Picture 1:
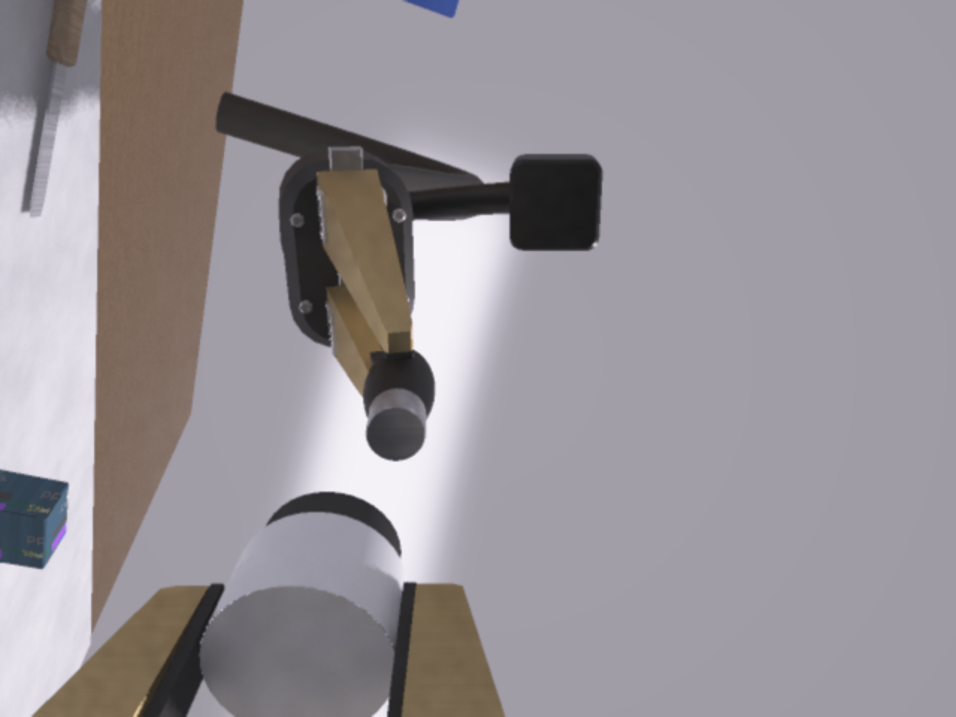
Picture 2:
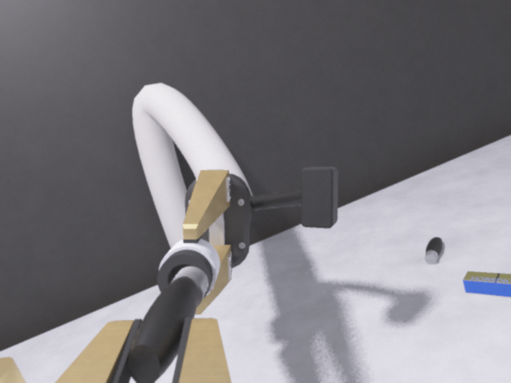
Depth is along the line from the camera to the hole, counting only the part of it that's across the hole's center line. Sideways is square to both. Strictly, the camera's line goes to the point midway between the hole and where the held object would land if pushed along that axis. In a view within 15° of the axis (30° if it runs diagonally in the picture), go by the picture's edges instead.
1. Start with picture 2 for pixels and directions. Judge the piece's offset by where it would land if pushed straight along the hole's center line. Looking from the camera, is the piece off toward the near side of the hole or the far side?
Near side

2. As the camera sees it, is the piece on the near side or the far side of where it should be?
the near side

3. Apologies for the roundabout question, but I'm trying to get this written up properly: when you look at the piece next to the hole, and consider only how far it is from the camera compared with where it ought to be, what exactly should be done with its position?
Move it farther from the camera

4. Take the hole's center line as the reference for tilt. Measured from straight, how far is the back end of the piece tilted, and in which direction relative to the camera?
5°, away from the camera

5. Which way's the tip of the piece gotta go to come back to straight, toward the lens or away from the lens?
Away

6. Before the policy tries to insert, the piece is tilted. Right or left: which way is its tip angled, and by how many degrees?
Right, 2 degrees

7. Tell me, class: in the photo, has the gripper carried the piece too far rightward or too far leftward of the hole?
It has carried it too far rightward.
